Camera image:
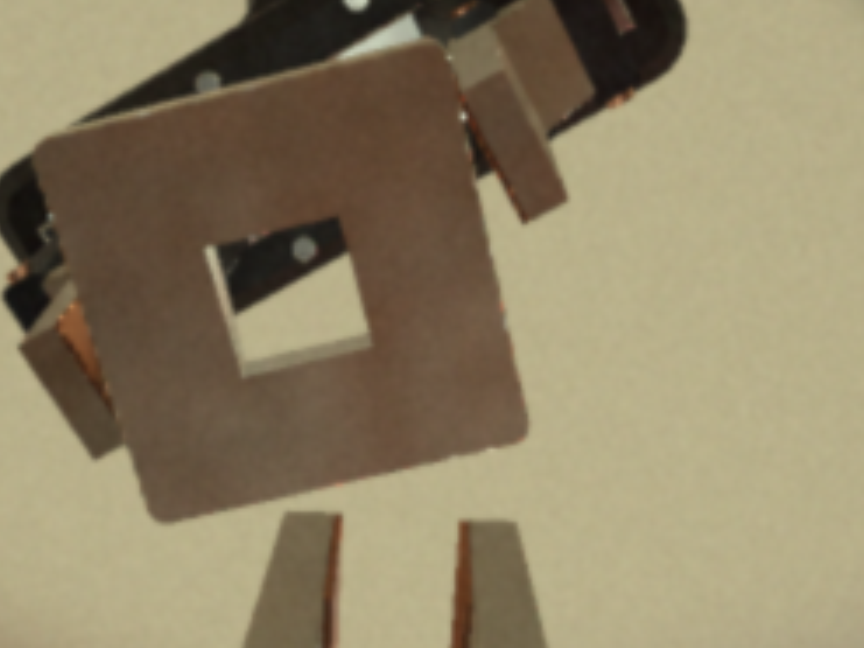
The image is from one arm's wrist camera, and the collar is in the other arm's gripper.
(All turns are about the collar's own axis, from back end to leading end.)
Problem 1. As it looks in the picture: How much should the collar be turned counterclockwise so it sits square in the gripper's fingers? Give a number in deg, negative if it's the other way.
+16

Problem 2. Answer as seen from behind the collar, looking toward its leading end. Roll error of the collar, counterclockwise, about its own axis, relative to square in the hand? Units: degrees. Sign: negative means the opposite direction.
+16

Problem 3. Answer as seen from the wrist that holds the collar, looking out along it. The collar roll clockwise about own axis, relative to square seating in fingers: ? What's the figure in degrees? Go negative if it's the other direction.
-16

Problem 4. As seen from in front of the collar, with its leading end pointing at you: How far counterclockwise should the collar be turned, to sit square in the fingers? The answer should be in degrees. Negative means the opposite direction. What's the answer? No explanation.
+16
